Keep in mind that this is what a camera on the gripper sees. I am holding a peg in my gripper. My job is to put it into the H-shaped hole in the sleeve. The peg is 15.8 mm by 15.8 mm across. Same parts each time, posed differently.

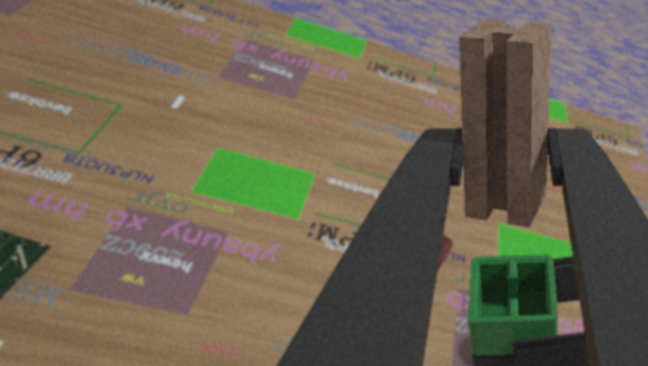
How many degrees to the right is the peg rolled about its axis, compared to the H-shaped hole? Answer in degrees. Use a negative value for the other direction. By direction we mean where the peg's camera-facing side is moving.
-17

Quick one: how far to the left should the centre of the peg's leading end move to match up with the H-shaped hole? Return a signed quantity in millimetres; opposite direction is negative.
-0.2

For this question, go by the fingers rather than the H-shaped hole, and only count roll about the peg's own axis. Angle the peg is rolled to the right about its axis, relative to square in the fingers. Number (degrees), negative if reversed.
-17
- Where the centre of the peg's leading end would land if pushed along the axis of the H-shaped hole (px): [511, 279]
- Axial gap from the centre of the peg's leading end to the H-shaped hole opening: 25.7 mm

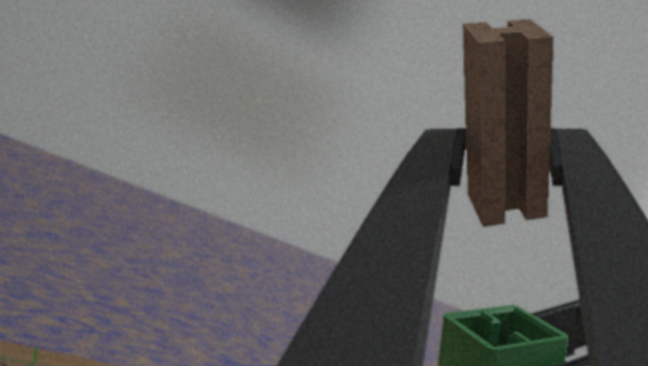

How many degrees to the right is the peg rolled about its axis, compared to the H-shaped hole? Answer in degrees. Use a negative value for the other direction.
-18

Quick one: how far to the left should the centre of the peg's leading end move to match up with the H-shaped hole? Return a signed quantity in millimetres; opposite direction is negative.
-3.2

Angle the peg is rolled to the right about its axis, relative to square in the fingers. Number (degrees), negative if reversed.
16
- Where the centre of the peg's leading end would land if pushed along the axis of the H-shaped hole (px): [492, 318]
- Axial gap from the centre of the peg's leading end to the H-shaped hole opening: 28.0 mm

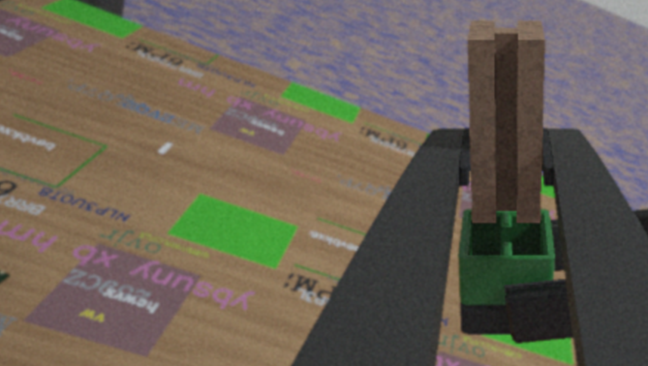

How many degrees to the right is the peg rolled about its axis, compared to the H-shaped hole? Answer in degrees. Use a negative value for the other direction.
0

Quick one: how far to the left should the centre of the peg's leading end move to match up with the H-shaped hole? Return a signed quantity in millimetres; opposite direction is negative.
0.0

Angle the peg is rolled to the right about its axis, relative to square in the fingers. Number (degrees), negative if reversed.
0
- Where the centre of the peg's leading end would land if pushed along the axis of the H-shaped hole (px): [506, 232]
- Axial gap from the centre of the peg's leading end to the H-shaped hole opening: 7.6 mm

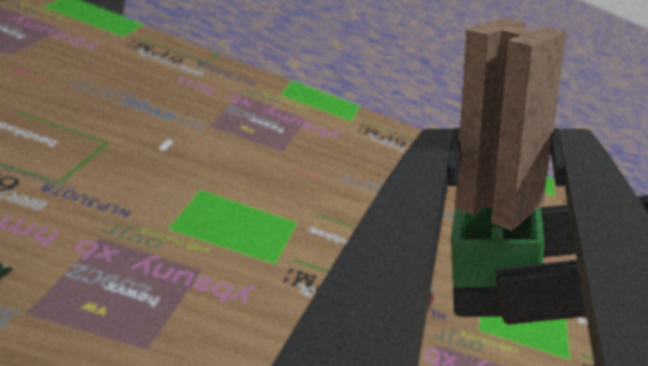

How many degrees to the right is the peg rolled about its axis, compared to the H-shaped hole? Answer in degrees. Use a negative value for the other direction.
-31

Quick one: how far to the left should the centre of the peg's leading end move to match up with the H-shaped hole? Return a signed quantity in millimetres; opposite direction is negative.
0.6

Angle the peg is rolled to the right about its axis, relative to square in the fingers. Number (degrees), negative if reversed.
-31
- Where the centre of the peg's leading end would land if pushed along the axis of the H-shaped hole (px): [500, 230]
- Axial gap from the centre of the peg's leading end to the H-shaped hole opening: 7.2 mm

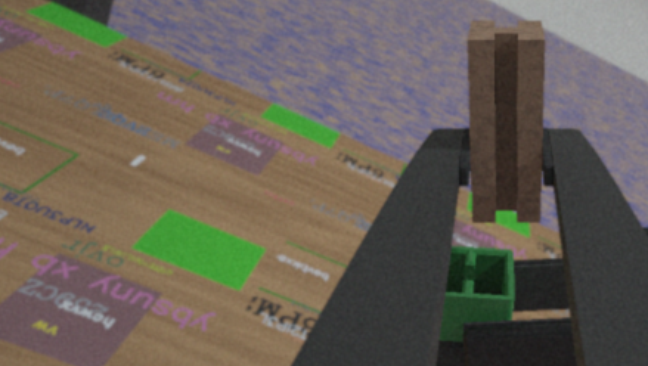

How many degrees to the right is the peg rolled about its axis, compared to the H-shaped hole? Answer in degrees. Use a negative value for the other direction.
0

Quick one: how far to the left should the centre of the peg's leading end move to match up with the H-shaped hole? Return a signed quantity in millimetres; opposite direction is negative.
7.9

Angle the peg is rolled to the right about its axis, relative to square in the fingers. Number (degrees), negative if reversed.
0
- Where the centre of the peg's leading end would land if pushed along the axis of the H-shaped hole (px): [500, 271]
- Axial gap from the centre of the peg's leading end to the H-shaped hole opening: 18.8 mm

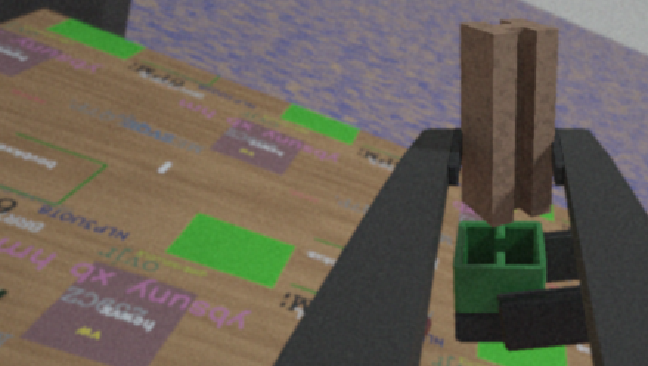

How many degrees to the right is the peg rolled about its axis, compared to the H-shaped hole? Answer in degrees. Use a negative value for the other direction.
29

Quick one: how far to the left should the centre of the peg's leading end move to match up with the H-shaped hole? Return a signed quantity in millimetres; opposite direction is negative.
1.4

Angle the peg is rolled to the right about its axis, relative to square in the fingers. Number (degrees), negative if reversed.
29
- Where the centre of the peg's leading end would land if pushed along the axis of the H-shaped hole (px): [505, 253]
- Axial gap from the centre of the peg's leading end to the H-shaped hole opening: 13.1 mm
